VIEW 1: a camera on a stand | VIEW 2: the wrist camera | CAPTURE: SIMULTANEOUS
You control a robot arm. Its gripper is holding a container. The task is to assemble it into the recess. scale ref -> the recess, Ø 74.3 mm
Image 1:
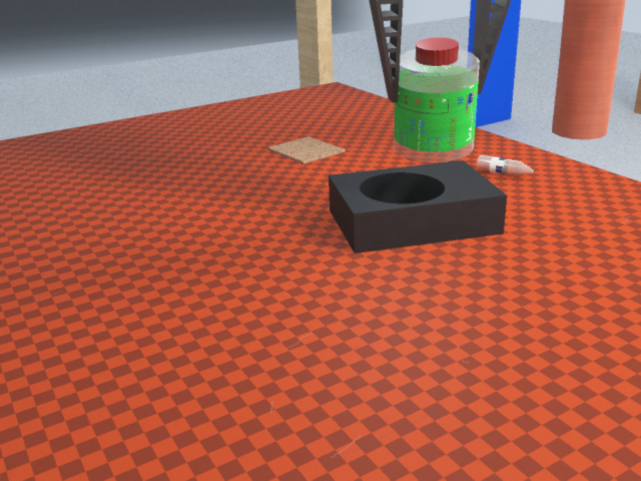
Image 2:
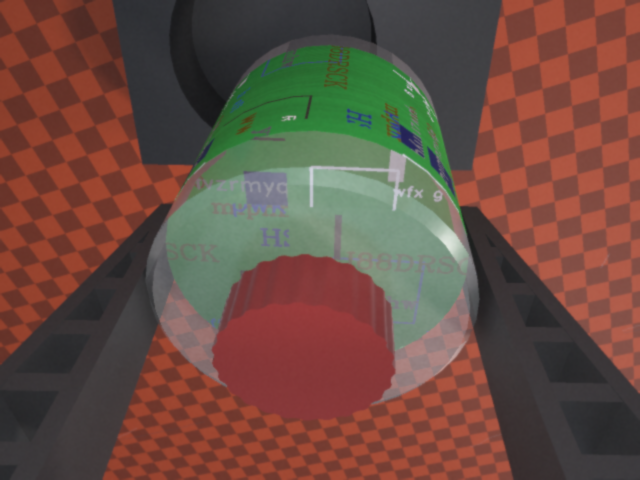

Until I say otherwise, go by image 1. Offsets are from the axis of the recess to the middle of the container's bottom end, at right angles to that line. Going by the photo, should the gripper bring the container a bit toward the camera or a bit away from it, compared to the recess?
A bit away from the camera, 9.0 mm.

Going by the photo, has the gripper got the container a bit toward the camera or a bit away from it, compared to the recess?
A bit toward the camera, 9.0 mm.

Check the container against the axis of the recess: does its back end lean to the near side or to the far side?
near side

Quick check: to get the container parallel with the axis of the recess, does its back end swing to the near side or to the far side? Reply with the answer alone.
far side

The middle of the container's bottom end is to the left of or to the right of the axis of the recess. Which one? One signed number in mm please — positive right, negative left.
25.6

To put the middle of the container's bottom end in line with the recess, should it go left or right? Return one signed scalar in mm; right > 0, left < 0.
-25.6
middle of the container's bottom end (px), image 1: (433, 147)
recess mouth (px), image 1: (401, 187)
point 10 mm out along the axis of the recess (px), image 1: (402, 176)
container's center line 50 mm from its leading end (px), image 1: (435, 89)
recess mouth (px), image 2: (273, 55)
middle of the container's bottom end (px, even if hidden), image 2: (330, 141)
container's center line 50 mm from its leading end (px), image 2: (318, 241)
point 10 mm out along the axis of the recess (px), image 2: (270, 61)
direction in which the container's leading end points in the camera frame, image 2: [0.07, -0.62, 0.78]
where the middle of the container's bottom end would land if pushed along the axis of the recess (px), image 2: (330, 103)
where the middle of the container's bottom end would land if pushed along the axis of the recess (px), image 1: (431, 191)

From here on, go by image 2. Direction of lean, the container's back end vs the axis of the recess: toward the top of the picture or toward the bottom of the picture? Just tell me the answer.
down
